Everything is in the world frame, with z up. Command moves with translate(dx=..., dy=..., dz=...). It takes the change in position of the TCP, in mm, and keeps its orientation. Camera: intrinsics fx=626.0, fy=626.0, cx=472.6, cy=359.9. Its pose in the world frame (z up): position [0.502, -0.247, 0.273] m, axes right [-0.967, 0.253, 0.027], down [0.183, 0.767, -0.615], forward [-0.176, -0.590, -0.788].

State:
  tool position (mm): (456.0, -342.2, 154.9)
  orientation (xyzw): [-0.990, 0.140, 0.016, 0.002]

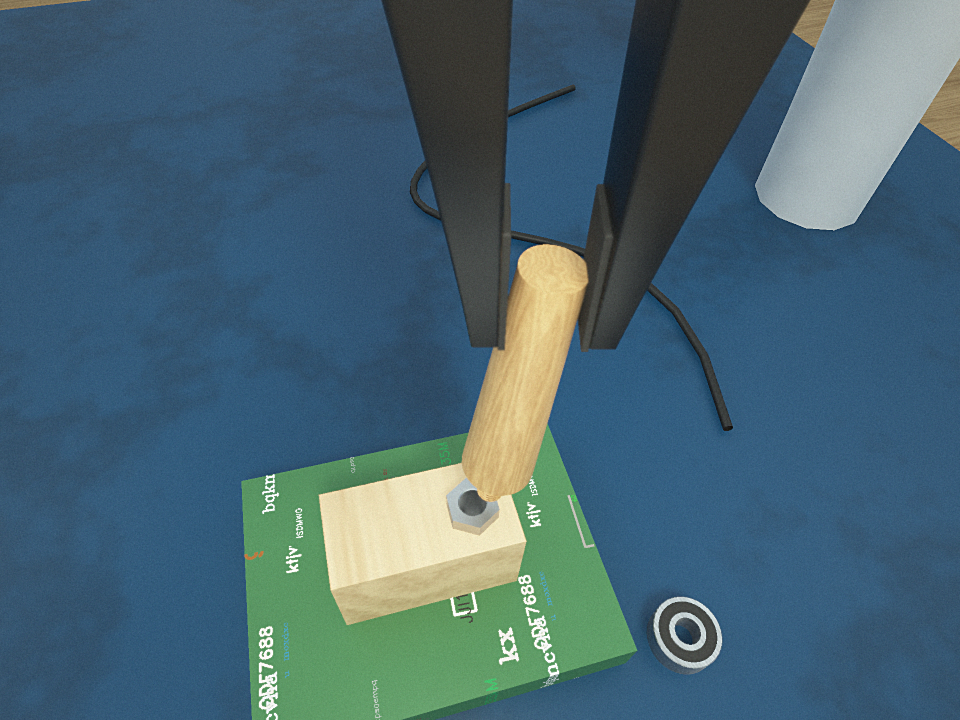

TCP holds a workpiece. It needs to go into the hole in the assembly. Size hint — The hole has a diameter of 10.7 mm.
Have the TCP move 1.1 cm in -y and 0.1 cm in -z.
translate(dx=0.0, dy=-11.0, dz=-1.0)
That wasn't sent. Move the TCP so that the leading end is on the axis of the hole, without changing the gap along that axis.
translate(dx=5.6, dy=-2.0, dz=0.0)
